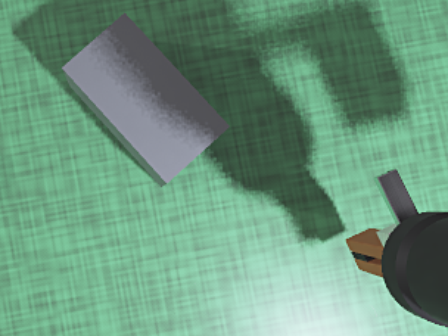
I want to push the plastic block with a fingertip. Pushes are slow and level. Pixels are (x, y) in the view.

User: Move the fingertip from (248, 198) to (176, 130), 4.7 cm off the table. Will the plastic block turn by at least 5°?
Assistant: No.
